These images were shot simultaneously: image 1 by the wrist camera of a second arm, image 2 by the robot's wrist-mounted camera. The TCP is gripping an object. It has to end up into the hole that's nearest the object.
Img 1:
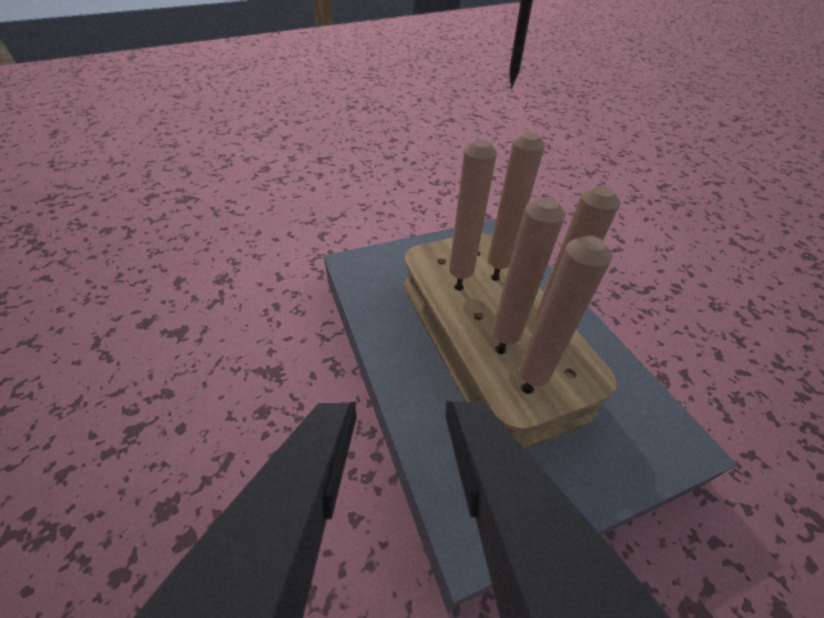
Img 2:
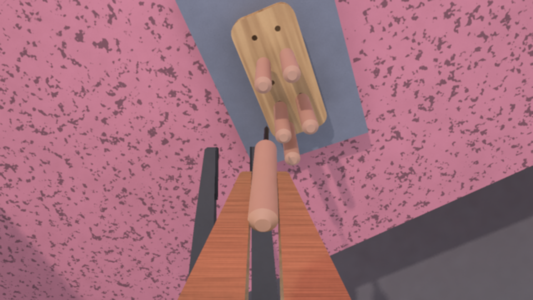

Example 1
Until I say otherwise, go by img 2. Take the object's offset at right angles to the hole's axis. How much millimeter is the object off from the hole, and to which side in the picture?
3.6 mm to the left
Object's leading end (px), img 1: (511, 88)
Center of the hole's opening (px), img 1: (478, 316)
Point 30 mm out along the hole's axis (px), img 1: (495, 241)
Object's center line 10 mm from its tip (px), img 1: (521, 28)
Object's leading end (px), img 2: (266, 126)
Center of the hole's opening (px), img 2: (271, 83)
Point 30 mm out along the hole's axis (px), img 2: (272, 99)
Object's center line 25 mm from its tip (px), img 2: (265, 153)
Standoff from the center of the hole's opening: 67.8 mm
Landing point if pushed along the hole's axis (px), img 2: (266, 81)
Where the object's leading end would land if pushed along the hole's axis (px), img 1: (467, 314)

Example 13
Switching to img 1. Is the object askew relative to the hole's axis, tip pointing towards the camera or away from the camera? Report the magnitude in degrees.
Away, 1°
